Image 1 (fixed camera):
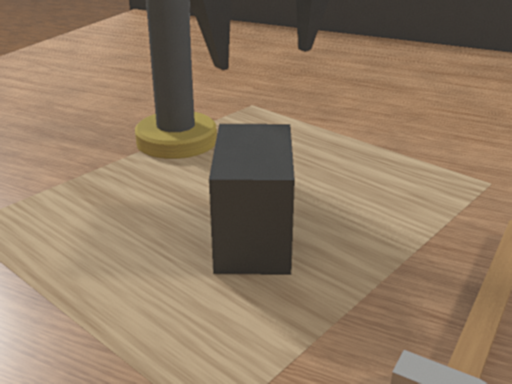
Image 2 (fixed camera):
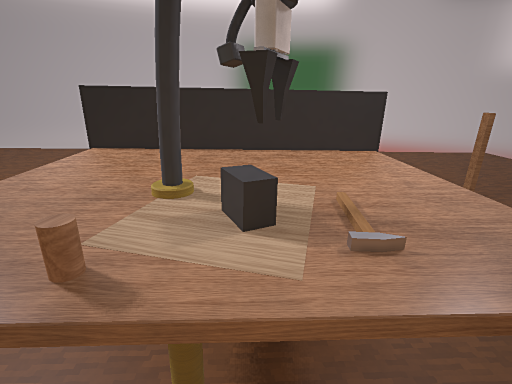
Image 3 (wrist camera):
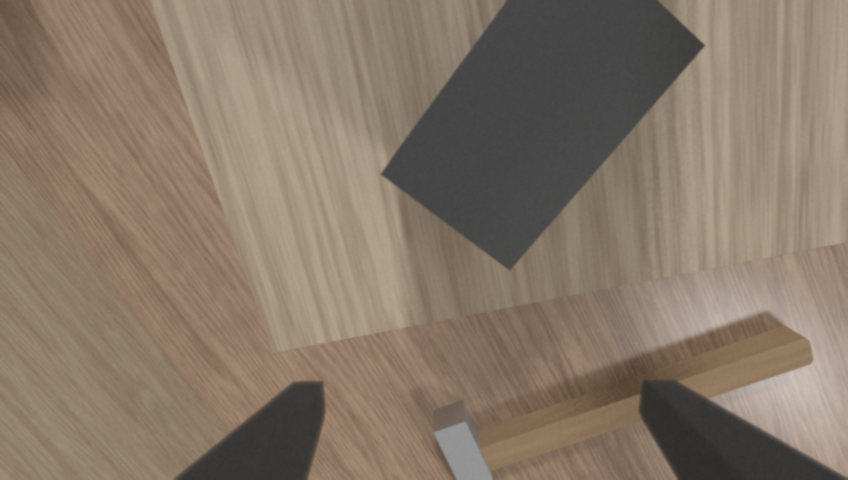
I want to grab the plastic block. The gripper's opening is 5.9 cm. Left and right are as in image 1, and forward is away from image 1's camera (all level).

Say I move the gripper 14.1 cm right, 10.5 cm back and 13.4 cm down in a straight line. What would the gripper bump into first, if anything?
Nothing
